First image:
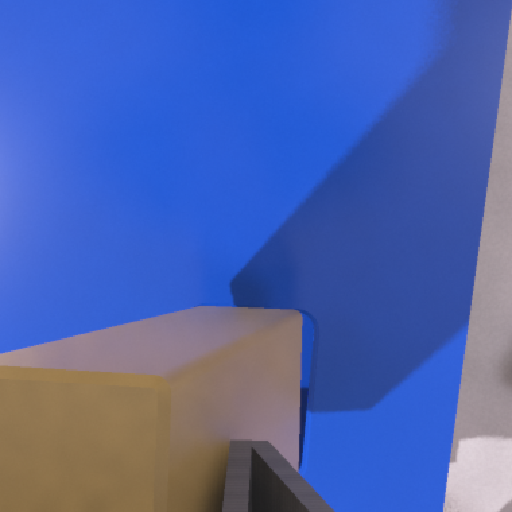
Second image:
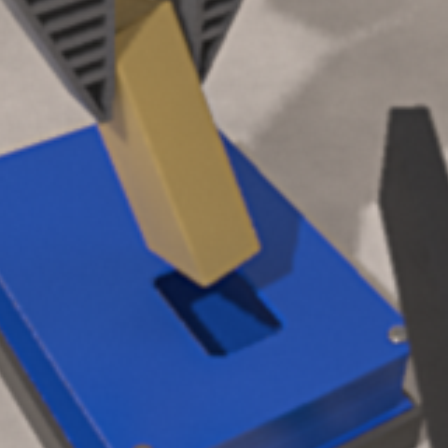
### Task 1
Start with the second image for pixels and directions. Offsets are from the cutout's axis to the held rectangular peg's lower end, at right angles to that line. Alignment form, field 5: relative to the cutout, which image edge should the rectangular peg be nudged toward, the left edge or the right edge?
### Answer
Right edge

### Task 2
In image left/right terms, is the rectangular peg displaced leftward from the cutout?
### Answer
Yes

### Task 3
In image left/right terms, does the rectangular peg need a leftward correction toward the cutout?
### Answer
No

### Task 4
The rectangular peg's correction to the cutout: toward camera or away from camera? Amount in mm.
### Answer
Toward camera, 6 mm.

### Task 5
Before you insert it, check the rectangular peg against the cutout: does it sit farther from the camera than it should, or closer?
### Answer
Farther

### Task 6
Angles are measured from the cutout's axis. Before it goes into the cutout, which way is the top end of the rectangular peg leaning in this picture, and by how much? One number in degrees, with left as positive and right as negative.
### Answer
19.0°

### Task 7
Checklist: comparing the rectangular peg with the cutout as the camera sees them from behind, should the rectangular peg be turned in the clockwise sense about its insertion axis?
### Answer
Yes

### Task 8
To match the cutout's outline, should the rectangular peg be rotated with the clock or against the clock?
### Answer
with

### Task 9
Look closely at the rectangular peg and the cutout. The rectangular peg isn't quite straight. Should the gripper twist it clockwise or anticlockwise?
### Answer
clockwise

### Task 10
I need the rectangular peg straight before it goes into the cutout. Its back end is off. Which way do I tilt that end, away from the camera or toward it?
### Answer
Toward the camera.
